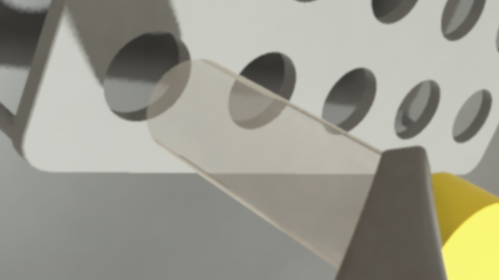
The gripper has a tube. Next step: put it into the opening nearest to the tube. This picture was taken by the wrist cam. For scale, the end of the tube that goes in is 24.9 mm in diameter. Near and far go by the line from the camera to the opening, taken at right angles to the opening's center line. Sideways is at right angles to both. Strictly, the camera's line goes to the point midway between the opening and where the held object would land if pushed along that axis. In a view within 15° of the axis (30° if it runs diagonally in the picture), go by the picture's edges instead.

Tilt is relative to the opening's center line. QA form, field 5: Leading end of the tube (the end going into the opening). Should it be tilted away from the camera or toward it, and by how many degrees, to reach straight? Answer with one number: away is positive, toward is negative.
-9°
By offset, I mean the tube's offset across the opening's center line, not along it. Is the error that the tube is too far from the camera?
No
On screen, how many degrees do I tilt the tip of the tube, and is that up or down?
4°, up
